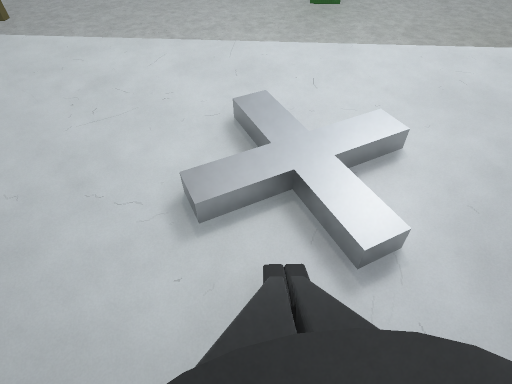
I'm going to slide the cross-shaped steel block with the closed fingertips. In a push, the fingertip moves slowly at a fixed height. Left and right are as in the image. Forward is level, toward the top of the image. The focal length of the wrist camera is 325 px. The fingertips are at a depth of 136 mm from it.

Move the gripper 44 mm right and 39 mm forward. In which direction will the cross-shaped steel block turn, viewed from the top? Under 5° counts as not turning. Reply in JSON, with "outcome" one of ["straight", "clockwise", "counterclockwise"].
{"outcome": "counterclockwise"}

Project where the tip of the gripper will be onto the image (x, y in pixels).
(366, 204)
